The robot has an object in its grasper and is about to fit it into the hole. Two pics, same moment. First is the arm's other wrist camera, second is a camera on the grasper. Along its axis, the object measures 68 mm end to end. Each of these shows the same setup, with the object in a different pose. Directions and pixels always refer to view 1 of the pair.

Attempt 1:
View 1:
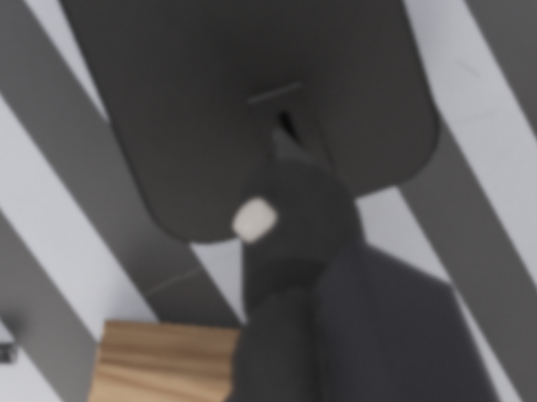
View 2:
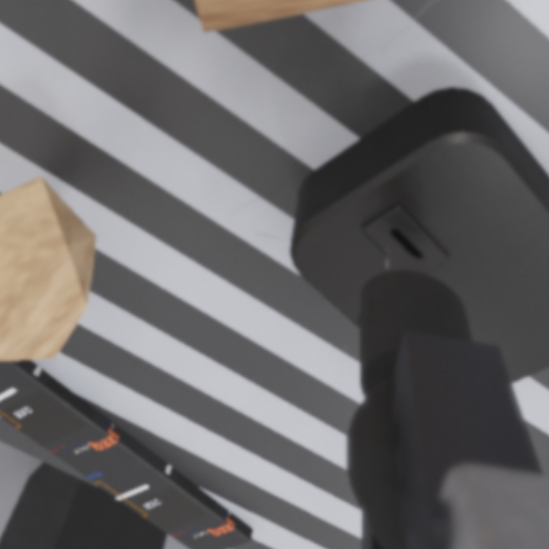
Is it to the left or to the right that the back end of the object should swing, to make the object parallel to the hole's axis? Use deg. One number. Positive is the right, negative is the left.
5

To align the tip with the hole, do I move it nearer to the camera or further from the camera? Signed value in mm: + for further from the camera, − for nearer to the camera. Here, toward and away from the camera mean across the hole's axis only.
0.0
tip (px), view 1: (294, 147)
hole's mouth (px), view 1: (292, 138)
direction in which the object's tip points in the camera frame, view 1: [0.05, -0.39, 0.92]

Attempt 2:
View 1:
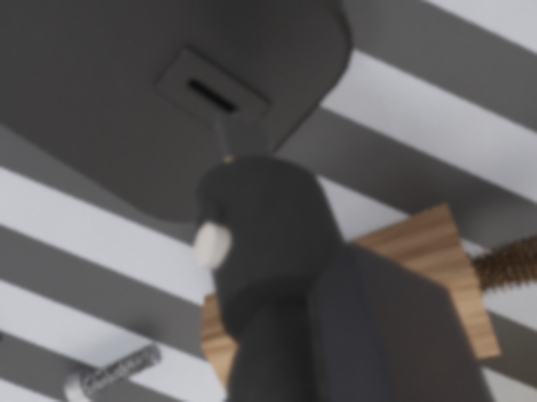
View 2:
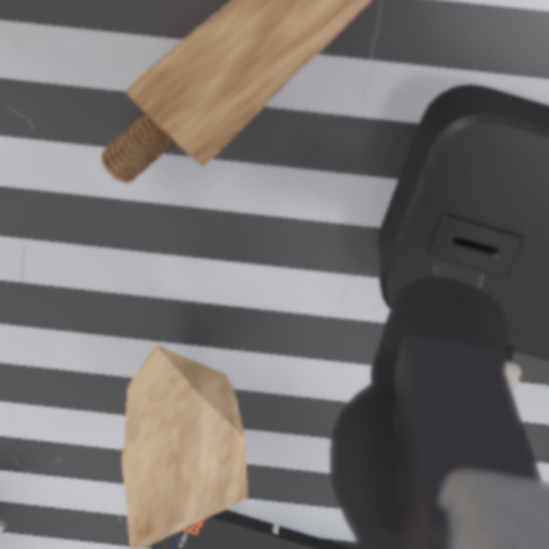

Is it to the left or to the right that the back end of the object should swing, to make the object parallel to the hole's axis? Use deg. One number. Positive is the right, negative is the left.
-11

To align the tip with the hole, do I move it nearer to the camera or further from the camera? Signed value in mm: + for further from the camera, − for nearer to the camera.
-0.3
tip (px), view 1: (239, 122)
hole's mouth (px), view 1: (212, 98)
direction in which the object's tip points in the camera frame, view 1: [-0.14, -0.52, 0.84]

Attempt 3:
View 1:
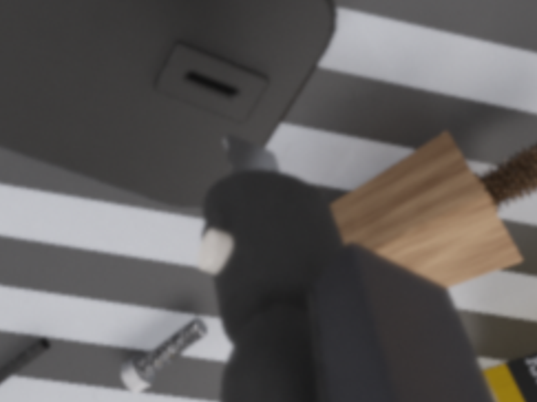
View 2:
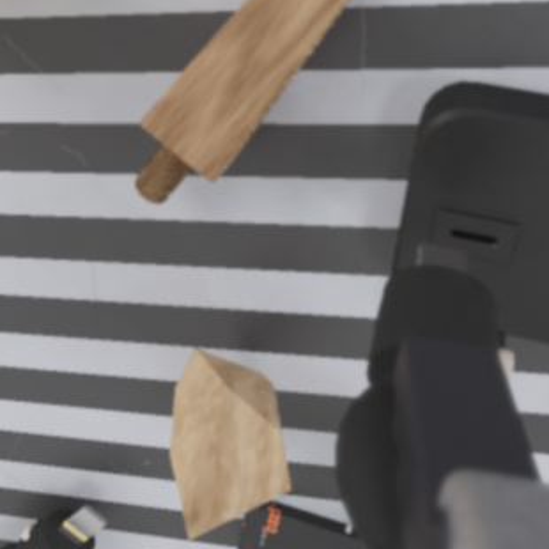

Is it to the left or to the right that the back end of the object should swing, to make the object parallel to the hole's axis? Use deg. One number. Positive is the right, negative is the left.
-1

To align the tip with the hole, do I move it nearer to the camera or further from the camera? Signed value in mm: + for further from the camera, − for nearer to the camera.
-6.0
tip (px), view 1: (249, 146)
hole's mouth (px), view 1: (212, 85)
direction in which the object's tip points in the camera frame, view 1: [-0.10, -0.43, 0.90]

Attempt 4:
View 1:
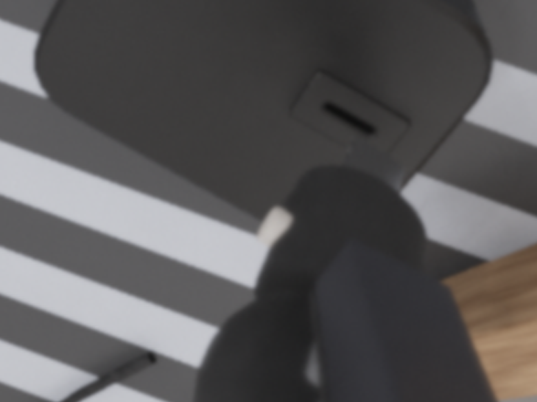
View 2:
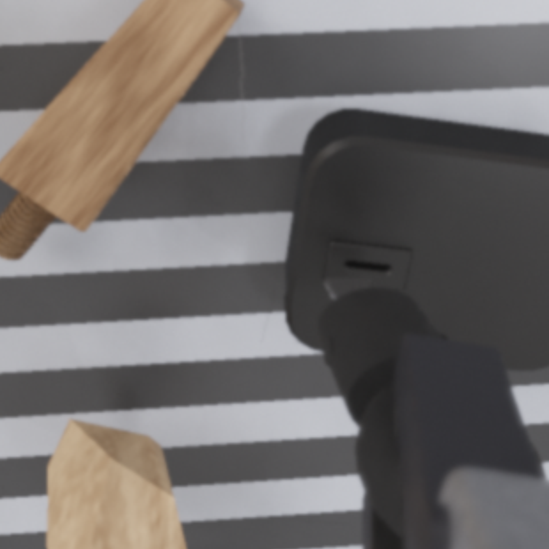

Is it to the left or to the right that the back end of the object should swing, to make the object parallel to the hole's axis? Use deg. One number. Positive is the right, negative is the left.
11

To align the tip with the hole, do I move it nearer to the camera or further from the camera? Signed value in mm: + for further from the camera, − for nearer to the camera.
-2.8
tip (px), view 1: (378, 153)
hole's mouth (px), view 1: (349, 120)
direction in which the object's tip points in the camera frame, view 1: [0.35, -0.38, 0.86]

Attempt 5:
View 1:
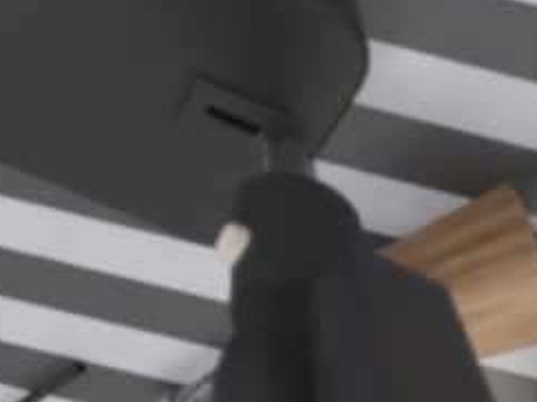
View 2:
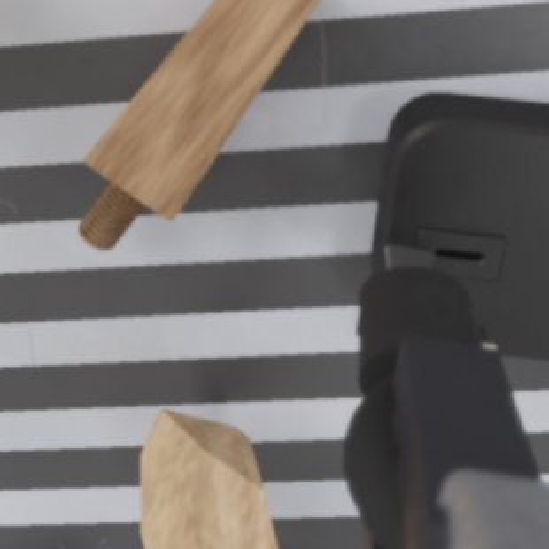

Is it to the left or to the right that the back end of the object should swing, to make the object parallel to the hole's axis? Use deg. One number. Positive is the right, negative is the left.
-1

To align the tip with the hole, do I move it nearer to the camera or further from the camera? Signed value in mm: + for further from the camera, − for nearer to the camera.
-5.5
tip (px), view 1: (290, 153)
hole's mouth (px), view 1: (233, 122)
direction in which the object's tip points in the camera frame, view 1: [0.05, -0.39, 0.92]

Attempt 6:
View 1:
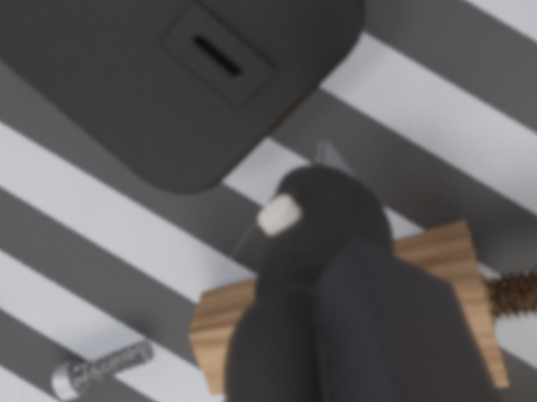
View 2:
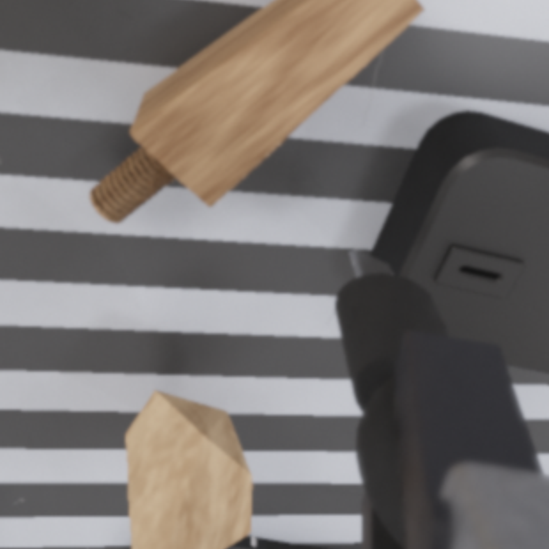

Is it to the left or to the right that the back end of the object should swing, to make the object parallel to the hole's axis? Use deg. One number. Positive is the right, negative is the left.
1

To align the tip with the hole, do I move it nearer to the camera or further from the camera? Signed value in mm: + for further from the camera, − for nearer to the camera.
-12.7
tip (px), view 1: (339, 162)
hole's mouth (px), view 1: (216, 57)
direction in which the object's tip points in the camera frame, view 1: [0.21, -0.33, 0.92]
